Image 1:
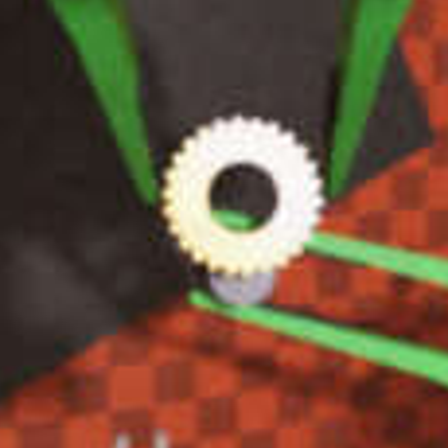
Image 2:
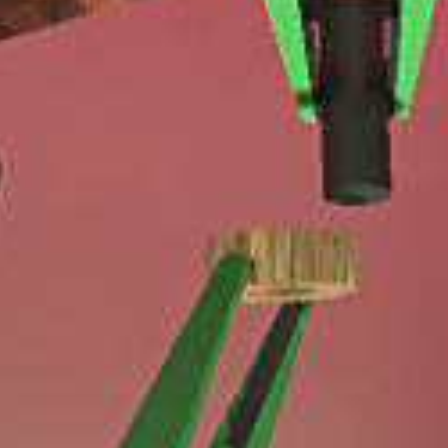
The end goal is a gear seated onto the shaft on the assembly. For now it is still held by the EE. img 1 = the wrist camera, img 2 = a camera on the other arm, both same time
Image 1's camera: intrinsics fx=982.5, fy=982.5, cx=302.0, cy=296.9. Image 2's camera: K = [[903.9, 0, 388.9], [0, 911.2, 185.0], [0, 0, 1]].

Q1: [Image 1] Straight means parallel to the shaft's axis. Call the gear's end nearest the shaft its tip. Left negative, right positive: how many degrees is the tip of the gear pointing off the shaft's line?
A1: 3°
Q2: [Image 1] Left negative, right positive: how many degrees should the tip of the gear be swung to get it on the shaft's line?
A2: -3°
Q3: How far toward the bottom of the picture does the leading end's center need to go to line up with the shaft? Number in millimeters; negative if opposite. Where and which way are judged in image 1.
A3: 15.3
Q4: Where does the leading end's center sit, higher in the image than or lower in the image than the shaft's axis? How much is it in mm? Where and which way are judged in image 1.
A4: Higher, 15.3 mm
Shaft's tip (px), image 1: [242, 272]
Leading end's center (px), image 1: [243, 197]
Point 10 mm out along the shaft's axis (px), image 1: [245, 277]
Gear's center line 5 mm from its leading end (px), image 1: [243, 197]
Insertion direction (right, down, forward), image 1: [-0.11, -0.11, 0.99]
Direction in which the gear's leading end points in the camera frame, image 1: [-0.06, -0.11, 0.99]
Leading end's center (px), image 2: [282, 242]
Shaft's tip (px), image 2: [357, 196]
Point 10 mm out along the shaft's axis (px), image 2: [359, 247]
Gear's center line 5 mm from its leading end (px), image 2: [283, 268]
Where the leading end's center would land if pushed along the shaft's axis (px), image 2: [282, 204]
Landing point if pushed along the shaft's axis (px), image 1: [241, 197]
